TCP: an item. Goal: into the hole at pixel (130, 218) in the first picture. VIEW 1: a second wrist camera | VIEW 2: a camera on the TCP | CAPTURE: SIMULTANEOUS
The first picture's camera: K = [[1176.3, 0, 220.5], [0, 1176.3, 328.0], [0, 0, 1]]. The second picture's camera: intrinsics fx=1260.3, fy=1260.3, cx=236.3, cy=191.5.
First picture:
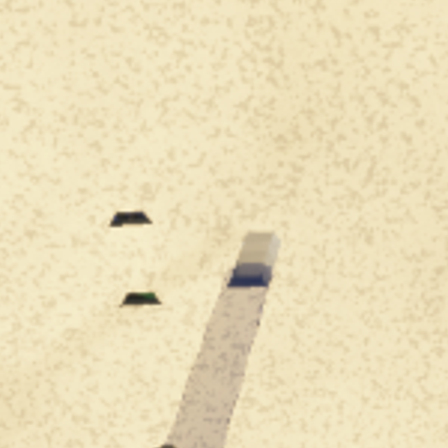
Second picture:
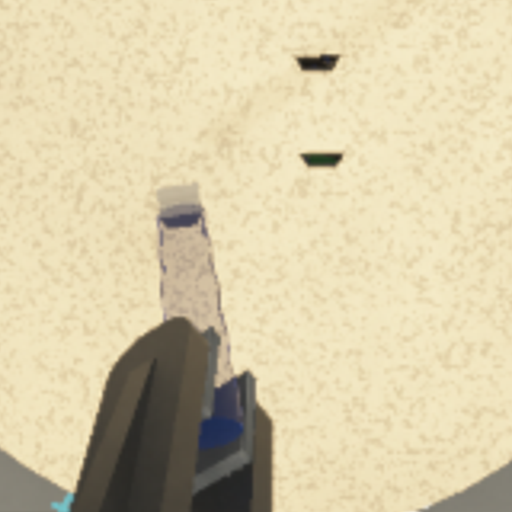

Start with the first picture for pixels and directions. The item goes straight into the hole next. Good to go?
Not yet. Tilt the item's tail end 10.8° right, pivoting on its leading end. Twist it 4.0° clockwise, as seen from its tail end. Move the item 0.0224 m left and 0.0032 m away from the camera. Then guide it straight in.
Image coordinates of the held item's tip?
[261, 236]
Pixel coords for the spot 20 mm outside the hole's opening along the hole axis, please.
[123, 274]
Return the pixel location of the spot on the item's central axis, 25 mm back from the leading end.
[236, 312]
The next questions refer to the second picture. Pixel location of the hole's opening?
[322, 160]
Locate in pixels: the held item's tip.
[178, 190]
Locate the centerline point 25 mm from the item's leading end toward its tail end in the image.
[184, 242]
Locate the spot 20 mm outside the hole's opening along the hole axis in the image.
[316, 194]
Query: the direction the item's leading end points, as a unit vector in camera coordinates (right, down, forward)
[-0.08, -0.29, 0.95]
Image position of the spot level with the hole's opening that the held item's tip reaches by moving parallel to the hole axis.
[189, 170]
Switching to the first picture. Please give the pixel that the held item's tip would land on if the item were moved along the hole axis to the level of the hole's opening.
[258, 203]
